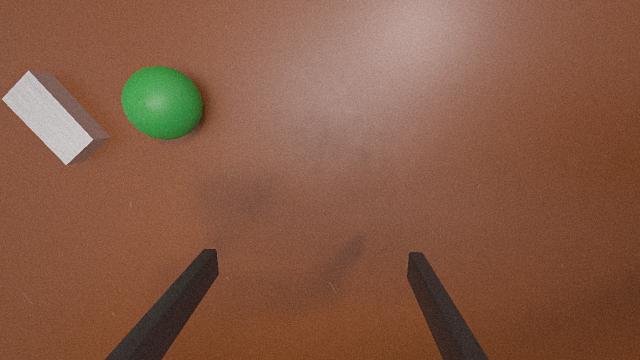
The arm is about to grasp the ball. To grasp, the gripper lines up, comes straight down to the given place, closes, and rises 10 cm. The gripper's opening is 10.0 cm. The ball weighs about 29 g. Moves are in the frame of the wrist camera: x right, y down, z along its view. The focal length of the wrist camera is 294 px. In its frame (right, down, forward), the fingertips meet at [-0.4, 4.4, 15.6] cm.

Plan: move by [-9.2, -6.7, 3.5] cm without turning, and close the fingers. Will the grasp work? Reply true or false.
false
